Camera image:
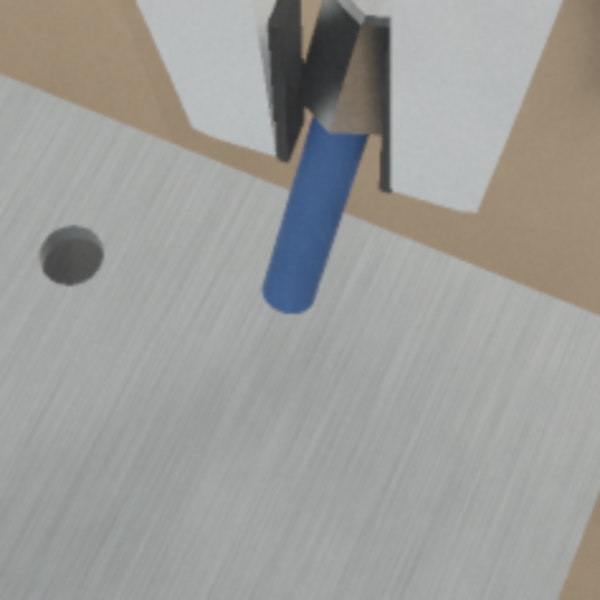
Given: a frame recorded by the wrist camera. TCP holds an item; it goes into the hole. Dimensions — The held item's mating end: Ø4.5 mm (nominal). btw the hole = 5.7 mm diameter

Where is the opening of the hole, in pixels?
(71, 255)

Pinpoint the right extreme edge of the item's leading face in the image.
(305, 296)

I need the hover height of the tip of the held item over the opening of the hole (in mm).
7

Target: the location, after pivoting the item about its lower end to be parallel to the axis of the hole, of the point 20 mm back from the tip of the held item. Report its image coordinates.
(279, 191)

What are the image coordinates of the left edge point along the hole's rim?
(39, 262)

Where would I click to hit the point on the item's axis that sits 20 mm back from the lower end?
(339, 129)

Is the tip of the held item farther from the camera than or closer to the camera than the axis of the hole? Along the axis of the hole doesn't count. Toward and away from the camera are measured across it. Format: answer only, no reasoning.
Closer

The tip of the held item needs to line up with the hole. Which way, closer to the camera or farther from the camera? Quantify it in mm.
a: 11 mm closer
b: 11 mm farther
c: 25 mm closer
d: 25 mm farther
b

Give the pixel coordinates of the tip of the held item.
(287, 297)

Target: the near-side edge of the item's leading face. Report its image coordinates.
(292, 313)

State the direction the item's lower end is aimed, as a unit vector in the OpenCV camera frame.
[-0.22, 0.69, 0.69]

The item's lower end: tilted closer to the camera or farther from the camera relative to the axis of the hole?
Closer

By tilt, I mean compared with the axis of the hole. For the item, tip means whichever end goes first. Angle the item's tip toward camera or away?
away

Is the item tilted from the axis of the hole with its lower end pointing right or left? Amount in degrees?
16 degrees left

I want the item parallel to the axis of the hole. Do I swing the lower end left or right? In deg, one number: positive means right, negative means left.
16
